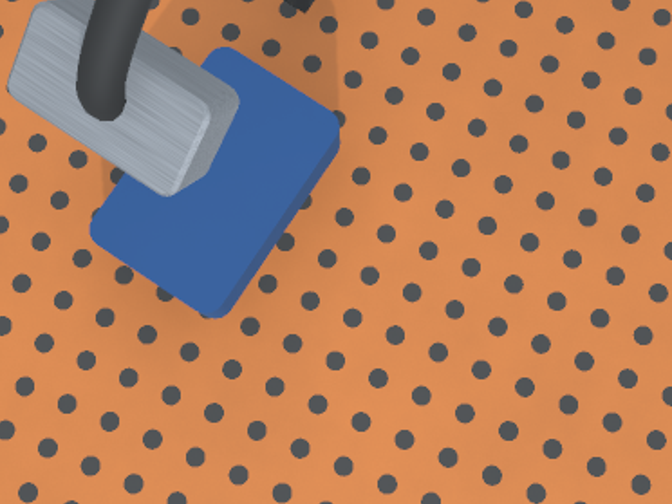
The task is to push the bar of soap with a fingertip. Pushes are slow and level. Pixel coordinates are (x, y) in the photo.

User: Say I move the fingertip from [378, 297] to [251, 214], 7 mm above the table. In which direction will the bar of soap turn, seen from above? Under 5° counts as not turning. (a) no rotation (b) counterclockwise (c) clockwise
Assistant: a
